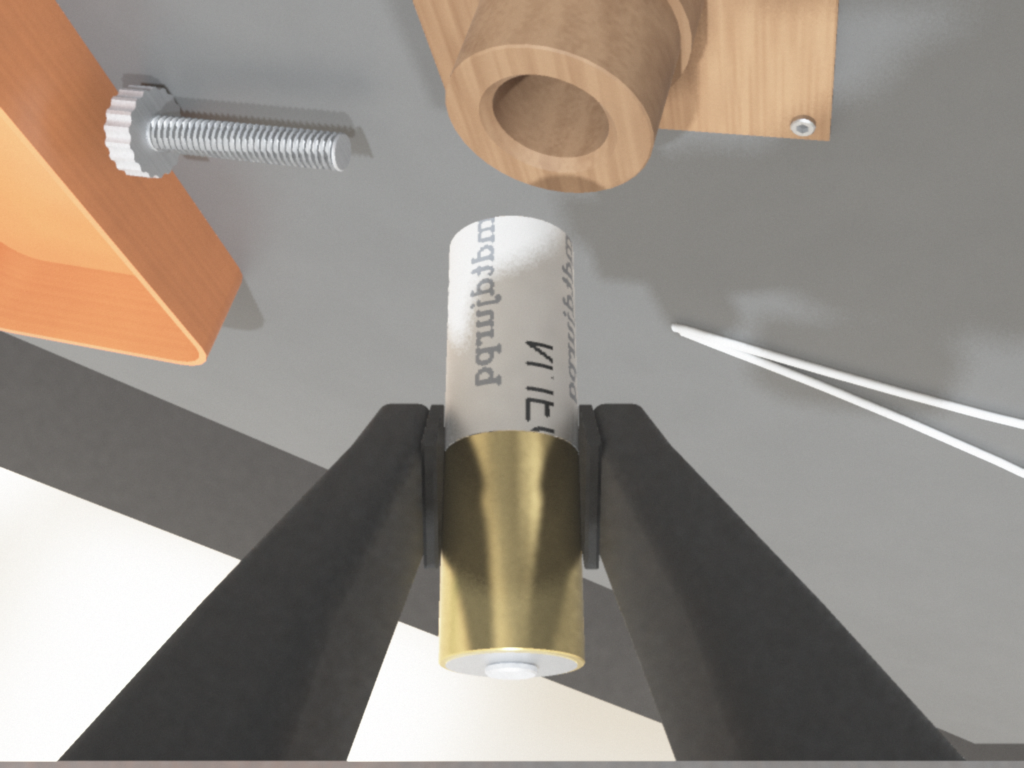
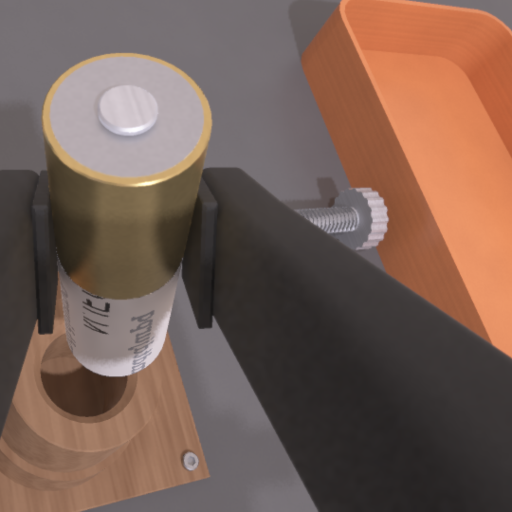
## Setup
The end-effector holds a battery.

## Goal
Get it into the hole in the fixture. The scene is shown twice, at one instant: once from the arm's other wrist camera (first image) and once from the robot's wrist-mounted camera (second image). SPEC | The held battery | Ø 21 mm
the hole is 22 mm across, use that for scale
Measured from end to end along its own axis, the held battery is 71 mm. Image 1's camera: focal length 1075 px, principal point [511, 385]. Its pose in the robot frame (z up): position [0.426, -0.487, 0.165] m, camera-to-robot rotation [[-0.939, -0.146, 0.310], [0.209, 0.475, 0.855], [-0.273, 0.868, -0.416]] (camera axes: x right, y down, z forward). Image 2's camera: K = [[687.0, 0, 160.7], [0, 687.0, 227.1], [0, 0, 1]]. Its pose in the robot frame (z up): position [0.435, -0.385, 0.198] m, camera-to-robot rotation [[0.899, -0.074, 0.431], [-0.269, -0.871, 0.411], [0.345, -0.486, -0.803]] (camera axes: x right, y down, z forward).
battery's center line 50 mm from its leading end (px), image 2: [122, 201]
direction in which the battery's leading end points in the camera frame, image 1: [0.00, -0.90, 0.43]
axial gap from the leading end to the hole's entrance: 27 mm
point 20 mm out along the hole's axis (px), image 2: [110, 340]
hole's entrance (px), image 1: [547, 126]
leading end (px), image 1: [511, 249]
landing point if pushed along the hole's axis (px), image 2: [83, 370]
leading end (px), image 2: [116, 328]
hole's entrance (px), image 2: [86, 369]
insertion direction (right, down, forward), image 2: [-0.35, 0.49, 0.80]
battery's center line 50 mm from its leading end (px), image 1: [511, 531]
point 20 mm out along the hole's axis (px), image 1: [517, 214]
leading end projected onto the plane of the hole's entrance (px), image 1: [552, 126]
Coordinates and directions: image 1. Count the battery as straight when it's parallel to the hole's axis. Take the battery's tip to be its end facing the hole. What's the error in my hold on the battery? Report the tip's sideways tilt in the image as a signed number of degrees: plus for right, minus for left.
-16°
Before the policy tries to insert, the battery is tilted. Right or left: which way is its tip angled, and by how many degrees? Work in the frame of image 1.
Left, 16 degrees
